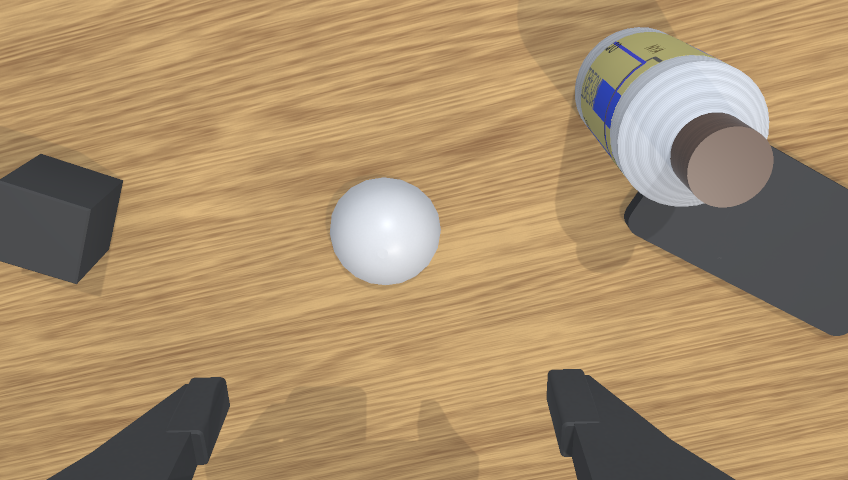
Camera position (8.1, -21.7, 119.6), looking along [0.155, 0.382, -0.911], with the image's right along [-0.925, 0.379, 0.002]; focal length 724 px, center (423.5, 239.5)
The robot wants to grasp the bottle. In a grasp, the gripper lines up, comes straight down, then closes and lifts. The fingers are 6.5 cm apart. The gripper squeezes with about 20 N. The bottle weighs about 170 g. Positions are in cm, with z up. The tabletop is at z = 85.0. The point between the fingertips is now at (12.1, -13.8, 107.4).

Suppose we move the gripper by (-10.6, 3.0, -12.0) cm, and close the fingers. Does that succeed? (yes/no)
yes

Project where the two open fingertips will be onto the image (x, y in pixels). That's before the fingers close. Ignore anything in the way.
(622, 154) and (809, 149)

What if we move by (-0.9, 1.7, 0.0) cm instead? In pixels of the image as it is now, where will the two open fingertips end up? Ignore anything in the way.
(303, 439) and (611, 432)

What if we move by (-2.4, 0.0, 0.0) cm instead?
(332, 354) and (659, 347)

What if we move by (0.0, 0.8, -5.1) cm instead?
(289, 302) and (528, 296)
